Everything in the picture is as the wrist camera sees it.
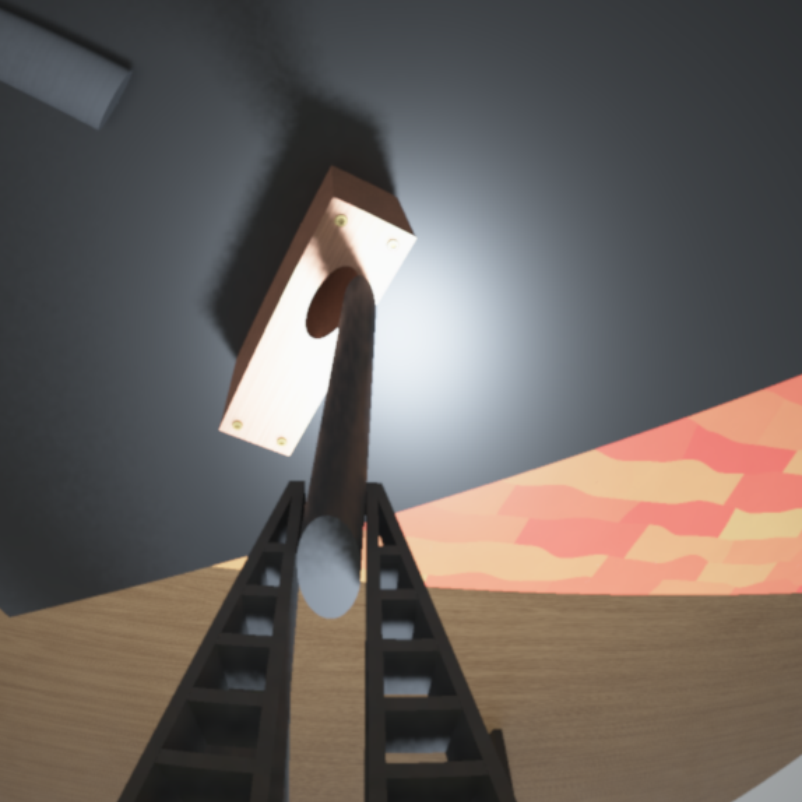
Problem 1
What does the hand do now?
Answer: Swing the held peg's back end 5 deg right and 3 deg away from the camera, pivoting on its tip. Roll it 26 deg clockwise, as seen from its back end. Move the held peg 9.0 mm left and 3.0 mm towards the camera. Then guide it straight in.

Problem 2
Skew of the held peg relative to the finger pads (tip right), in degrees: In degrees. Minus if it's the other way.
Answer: +3

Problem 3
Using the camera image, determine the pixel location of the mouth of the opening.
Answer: [331, 303]

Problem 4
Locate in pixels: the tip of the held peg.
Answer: [359, 313]

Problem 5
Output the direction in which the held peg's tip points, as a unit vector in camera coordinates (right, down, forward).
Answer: [0.07, -0.58, 0.81]

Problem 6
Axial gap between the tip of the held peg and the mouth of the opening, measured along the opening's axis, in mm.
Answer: 2.6 mm

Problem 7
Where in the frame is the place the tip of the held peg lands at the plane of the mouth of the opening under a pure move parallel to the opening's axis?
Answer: [358, 310]

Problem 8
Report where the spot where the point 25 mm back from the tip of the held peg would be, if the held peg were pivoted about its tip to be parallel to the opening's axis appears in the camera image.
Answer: [363, 349]
